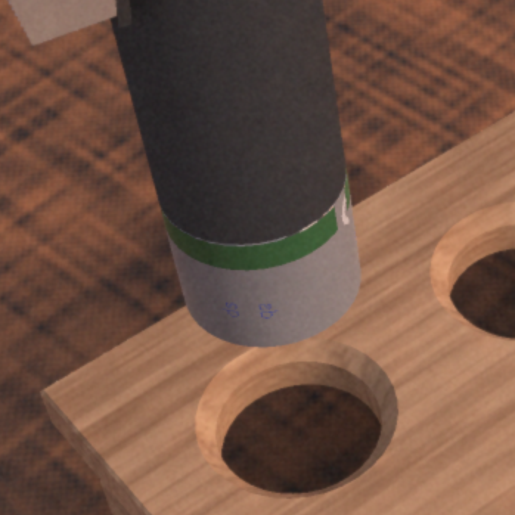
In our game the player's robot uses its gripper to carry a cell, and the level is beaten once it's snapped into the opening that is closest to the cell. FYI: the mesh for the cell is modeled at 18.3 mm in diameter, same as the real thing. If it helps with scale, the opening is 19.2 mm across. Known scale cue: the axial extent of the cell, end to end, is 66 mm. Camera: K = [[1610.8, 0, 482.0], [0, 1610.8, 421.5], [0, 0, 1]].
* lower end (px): (273, 284)
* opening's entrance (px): (296, 414)
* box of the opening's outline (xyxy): [213, 350, 380, 483]
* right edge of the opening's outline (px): (379, 399)
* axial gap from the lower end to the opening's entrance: 22.1 mm
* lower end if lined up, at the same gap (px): (272, 284)
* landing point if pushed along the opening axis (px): (297, 414)
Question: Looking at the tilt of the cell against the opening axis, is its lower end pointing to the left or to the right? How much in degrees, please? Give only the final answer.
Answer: 1° right
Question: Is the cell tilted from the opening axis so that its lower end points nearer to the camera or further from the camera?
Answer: nearer
